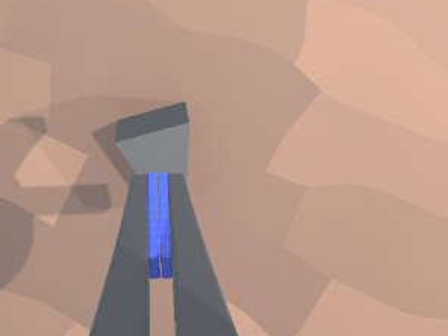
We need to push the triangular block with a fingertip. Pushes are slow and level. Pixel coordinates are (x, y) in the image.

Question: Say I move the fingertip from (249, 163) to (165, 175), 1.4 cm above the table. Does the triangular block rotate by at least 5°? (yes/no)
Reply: yes
